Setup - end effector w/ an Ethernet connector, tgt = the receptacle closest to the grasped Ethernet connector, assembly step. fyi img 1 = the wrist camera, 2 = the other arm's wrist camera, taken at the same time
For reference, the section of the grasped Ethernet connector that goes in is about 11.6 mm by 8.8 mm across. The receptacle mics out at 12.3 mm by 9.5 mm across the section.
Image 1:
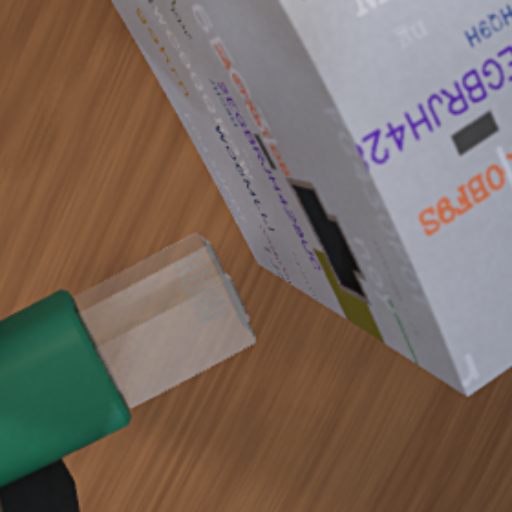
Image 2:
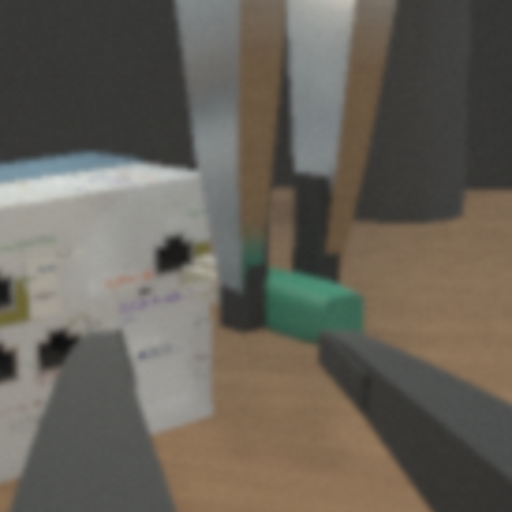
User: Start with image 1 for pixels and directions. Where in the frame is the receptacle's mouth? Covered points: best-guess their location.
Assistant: (328, 239)
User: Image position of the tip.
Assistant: (227, 285)
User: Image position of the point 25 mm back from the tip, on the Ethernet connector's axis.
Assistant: (14, 396)
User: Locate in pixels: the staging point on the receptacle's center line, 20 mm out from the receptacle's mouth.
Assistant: (159, 339)
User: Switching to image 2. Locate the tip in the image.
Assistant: (200, 277)
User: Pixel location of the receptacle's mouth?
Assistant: (174, 257)
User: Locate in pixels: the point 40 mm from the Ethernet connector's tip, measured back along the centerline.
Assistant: (313, 311)
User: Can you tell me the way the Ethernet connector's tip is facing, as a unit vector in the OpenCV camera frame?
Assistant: [-0.52, -0.14, 0.84]
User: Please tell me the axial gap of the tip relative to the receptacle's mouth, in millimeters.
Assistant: 11.1 mm
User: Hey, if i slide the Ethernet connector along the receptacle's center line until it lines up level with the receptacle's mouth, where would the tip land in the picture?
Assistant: (173, 270)
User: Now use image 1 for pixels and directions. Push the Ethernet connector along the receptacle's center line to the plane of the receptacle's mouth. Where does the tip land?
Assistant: (316, 231)
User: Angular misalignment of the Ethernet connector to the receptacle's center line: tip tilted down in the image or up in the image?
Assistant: down
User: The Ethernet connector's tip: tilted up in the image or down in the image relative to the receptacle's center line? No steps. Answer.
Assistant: down
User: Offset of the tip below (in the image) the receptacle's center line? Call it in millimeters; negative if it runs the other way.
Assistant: -1.3
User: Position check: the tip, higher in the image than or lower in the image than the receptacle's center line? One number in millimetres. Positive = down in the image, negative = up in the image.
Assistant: -1.3
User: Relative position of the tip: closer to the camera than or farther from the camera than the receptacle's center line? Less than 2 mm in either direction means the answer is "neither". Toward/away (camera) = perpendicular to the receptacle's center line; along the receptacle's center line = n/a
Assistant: farther
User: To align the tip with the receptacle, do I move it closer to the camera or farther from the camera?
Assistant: closer
